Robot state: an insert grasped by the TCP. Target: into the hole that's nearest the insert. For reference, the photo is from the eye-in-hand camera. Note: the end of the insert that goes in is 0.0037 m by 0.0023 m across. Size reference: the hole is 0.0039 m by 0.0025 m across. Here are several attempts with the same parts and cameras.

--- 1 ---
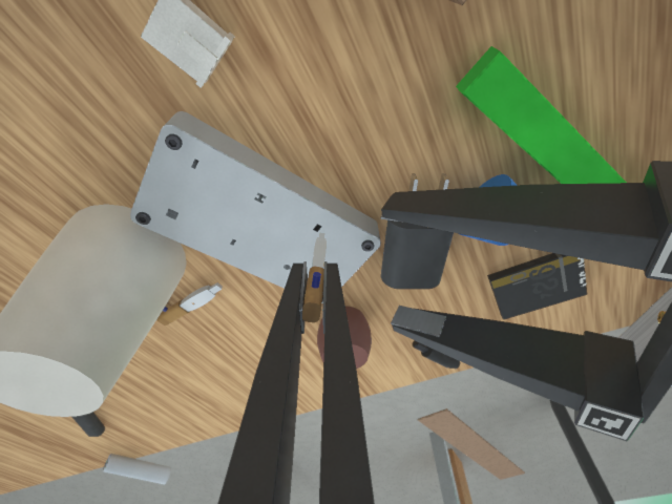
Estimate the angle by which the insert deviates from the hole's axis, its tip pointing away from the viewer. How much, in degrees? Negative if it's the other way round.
+7
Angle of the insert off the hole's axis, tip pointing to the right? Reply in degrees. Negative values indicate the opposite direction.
+3
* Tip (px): (321, 236)
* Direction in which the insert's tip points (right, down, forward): [0.03, -0.54, 0.84]

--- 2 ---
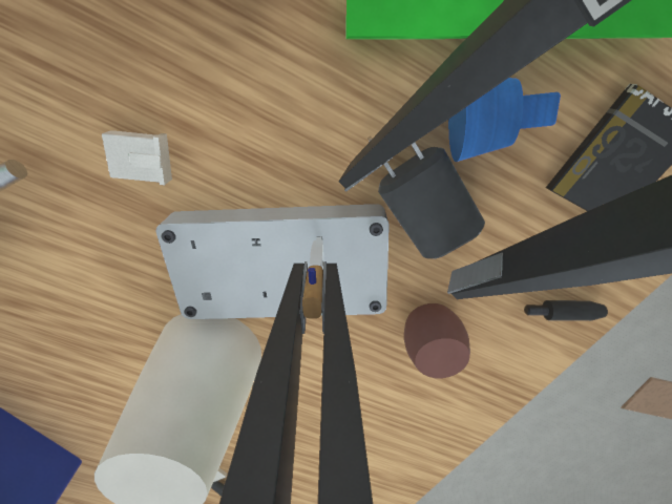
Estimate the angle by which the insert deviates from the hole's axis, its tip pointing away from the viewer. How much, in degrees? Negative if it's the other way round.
0
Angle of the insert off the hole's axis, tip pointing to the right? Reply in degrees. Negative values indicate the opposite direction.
0
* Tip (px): (319, 240)
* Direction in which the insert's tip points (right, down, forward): [0.01, -0.48, 0.88]

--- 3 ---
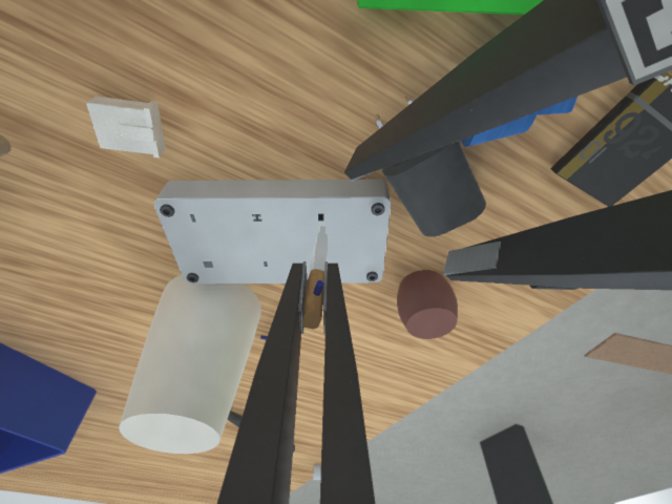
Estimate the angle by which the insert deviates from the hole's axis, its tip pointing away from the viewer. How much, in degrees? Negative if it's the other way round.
0
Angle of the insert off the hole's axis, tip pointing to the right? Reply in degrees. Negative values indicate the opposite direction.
+3
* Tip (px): (322, 229)
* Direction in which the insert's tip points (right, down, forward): [0.04, -0.66, 0.75]

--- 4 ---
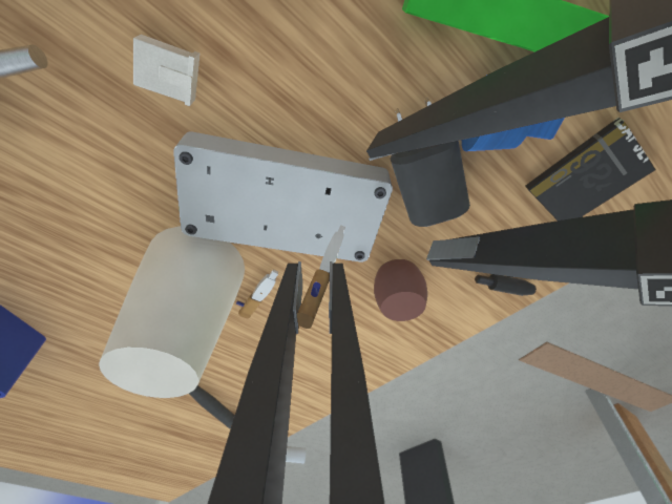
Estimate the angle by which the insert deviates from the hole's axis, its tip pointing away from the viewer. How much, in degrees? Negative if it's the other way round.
-4
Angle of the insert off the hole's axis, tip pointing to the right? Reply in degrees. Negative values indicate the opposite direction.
+16
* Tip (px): (342, 228)
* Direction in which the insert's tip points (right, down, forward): [0.27, -0.67, 0.69]

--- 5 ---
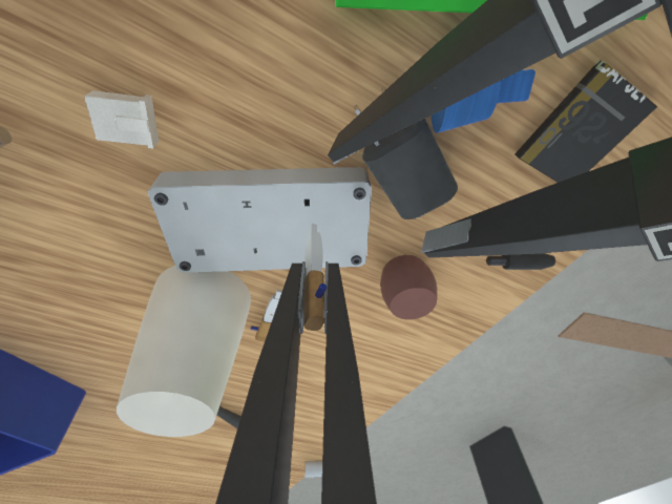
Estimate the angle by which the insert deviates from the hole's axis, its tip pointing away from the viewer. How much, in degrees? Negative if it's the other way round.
-5
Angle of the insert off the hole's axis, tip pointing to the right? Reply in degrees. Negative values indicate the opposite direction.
-1
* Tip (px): (312, 226)
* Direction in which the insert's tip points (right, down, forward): [-0.06, -0.71, 0.70]

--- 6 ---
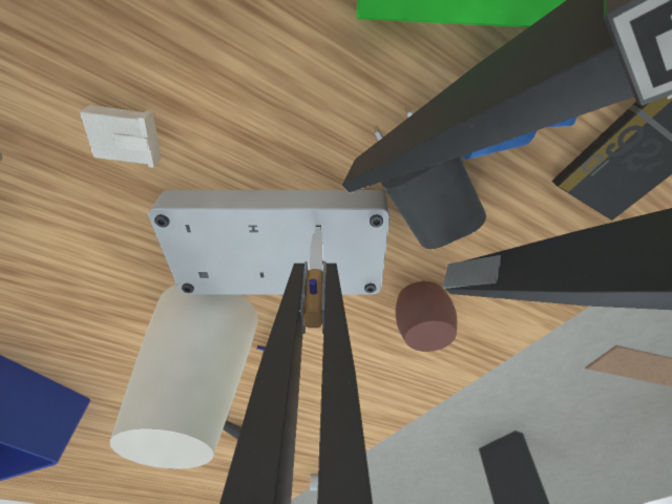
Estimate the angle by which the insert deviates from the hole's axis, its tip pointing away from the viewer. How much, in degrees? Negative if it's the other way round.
0
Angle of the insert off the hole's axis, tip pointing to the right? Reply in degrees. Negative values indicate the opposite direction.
0
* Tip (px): (318, 230)
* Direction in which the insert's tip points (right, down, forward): [0.00, -0.65, 0.76]

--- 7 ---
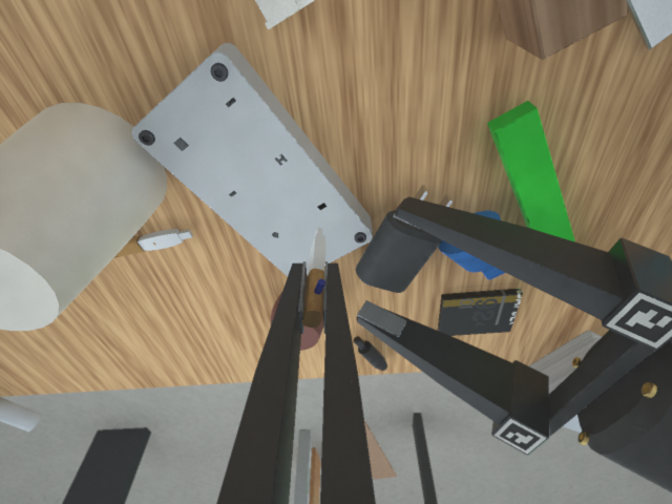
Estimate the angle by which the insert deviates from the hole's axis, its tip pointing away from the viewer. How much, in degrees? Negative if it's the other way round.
+1
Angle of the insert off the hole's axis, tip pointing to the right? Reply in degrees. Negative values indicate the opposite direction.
+1
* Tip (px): (319, 230)
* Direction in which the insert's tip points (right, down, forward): [0.01, -0.64, 0.77]

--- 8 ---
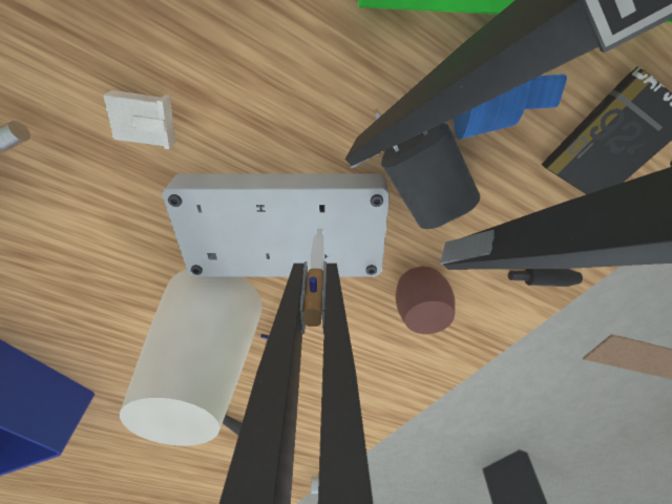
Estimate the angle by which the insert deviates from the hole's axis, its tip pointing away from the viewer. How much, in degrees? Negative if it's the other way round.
0
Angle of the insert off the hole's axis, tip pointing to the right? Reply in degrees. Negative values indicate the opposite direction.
+1
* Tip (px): (320, 231)
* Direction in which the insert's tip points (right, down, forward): [0.02, -0.62, 0.78]
